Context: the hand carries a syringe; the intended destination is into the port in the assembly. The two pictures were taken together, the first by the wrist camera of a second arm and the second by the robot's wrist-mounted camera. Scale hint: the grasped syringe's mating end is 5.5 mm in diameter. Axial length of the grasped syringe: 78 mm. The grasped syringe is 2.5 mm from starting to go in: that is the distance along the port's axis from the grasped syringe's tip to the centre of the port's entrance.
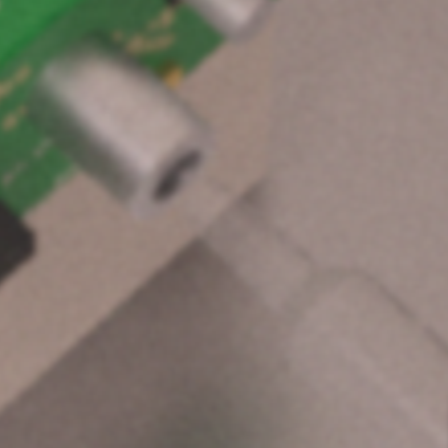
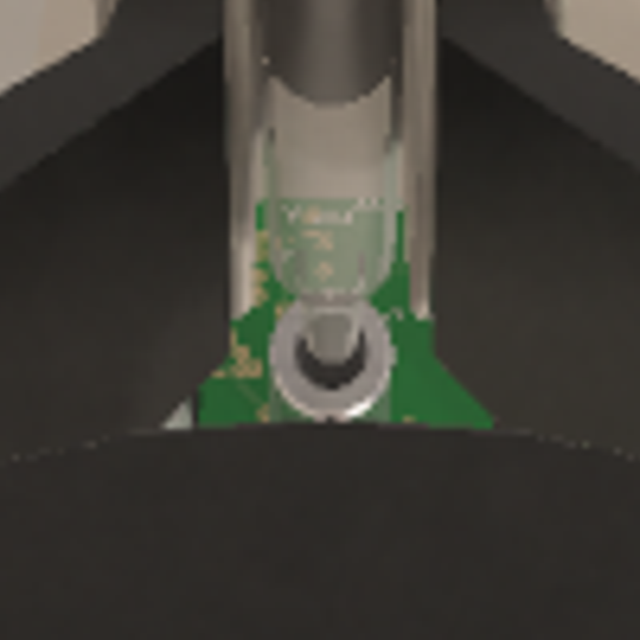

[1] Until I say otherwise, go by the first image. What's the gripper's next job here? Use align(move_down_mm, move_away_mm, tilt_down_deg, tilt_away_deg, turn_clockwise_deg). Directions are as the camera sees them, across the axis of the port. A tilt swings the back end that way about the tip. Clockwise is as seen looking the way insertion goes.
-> align(-0.1, -0.2, 0, 0, 0)
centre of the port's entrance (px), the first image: (177, 176)
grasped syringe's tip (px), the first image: (197, 195)
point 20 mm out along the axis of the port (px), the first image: (342, 328)
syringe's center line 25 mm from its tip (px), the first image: (405, 387)
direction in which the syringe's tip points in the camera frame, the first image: [-0.69, -0.66, 0.28]
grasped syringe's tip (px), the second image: (331, 334)
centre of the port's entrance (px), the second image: (331, 350)
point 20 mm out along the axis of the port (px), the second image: (331, 232)
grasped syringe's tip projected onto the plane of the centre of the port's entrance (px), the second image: (331, 347)
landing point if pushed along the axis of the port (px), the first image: (177, 177)
